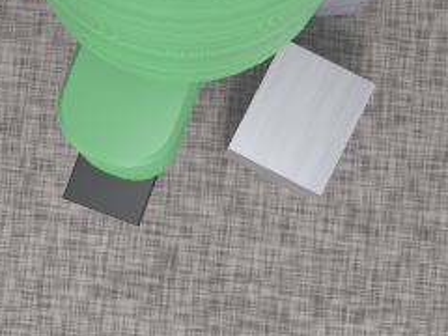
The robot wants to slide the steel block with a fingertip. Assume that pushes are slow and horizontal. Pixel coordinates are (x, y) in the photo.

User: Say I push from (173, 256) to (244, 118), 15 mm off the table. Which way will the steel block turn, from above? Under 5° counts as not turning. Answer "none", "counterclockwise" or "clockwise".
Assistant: clockwise
